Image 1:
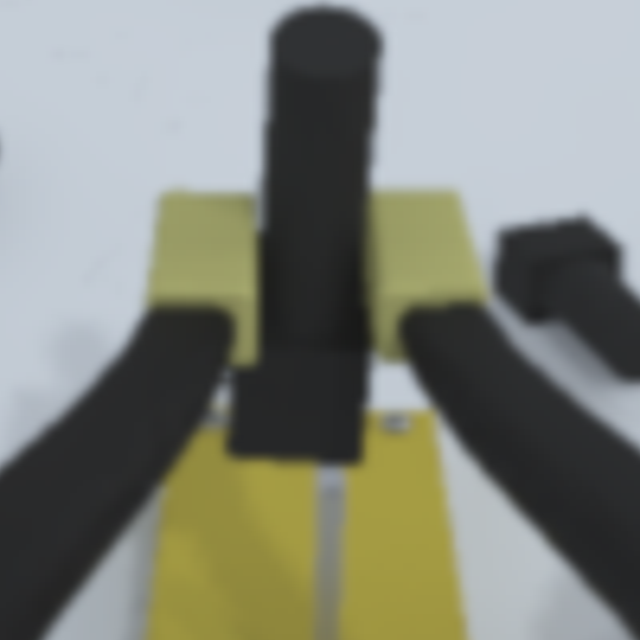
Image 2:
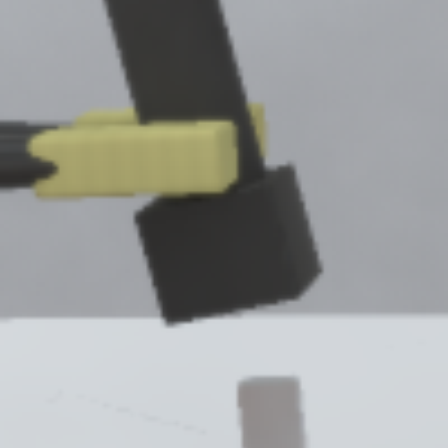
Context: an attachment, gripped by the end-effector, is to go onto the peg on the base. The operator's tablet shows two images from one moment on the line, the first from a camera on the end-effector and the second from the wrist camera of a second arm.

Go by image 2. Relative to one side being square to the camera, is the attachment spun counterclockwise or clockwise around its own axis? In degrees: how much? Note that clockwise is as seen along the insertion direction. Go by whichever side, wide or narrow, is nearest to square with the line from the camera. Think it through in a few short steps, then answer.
Across its bottom, its midline runs from (177, 314) to (313, 285)
Square to the camera, that would run from (174, 319) to (314, 280)
So it's rolled about 18° clockwise
So: 18 deg clockwise
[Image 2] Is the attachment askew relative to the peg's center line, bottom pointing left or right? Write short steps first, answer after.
Bottom at (244, 299)
30 mm back along its center line: (175, 48)
If it were straight, that would be at (217, 40)
The difference has a component of 43.3 px left
At about 8.84 px/mm, that's 43.3 / 8.84 = 4.9 mm
Its rear end leans asin(4.9 / 30) = 9° that way, so its bottom points right
So: right
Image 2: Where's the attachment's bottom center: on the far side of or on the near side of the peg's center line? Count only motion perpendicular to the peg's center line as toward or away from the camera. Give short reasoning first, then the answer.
Image 2: bottom at (244, 299), peg at (267, 377)
Image 1: bottom at (298, 407), peg at (331, 470)
Let g be the gap along the axis, d the offset away from image 2's camera, and s the offset to the right in image 2
s ≈ -1.7 mm
In image 2 it looks 9.1 mm out along the axis: 0.97 g + 0.23 d = 9.1
In image 1 it looks -3.2 mm across the axis (right is positive): -0.97 d - 0.26 s = -3.2
Solving: g = 8.5 mm, d = 3.8 mm
So: far side
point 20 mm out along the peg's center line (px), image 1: (337, 287)
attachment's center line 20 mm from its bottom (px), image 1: (312, 231)
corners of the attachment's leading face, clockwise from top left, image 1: (239, 348), (366, 358), (362, 470), (223, 460)
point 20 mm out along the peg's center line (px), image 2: (249, 205)
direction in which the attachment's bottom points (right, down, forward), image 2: [0.26, 0.95, 0.14]
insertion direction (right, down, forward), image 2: [0.10, 0.99, 0.14]
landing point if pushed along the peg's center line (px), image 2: (252, 371)
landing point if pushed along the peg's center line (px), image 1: (296, 484)
